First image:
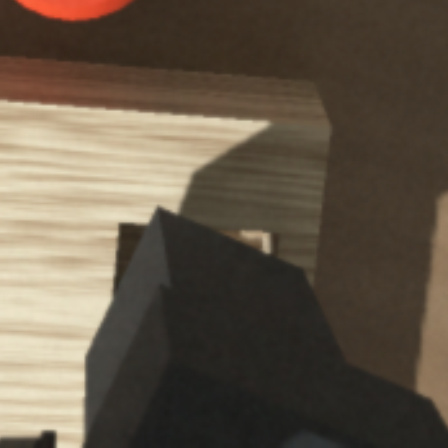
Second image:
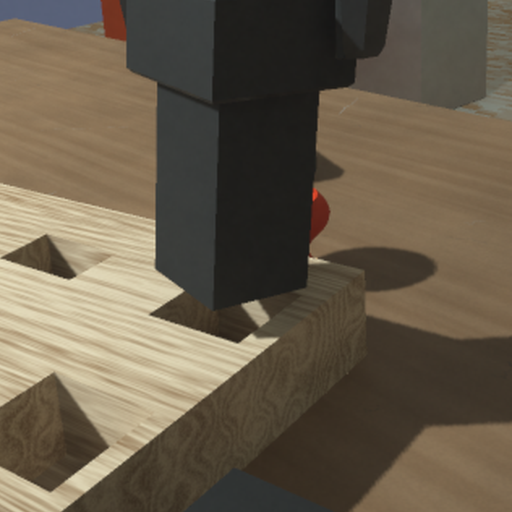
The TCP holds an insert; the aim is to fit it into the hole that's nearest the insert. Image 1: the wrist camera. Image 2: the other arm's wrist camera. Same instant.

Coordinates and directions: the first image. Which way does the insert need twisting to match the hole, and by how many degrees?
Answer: Counterclockwise, 20.4°

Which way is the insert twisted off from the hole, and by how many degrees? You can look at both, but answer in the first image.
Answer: Clockwise, 20.4°

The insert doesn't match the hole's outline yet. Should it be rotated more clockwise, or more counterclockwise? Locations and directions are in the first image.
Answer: It should be rotated more counterclockwise.

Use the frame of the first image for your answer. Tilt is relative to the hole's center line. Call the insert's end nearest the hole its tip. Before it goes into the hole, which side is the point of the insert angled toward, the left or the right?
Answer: It's angled toward the left.

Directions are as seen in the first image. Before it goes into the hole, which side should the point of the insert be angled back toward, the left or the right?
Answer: It should be angled back toward the right.

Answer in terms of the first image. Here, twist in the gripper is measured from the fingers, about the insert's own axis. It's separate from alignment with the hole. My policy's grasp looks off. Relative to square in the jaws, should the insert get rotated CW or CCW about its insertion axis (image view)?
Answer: CCW

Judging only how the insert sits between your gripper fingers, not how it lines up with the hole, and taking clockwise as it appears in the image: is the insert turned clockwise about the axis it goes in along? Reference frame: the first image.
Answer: Yes

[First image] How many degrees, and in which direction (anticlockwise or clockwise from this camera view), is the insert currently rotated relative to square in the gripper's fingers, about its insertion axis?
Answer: 26.0°, clockwise

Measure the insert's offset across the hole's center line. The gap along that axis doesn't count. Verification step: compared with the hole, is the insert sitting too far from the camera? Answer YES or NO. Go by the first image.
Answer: NO

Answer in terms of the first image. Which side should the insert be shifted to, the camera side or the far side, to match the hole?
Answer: The far side, 1.9 mm.

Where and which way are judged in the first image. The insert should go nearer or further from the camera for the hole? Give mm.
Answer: Further, 1.9 mm.

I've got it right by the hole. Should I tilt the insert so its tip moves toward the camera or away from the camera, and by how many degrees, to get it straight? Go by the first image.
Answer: Tip toward the camera, 4.9°
